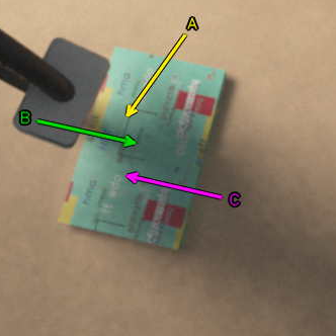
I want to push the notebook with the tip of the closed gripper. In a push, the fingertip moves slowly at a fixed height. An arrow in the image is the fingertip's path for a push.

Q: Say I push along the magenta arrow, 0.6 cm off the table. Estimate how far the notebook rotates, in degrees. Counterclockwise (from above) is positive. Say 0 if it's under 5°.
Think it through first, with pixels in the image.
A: The push goes from [220, 197] to [128, 176].
In the image, it goes mostly left.
The center of mass is at [147, 144].
The push's line passes below the center of mass.
Pushing left, below the center of mass, turns it clockwise.
Answer: -28
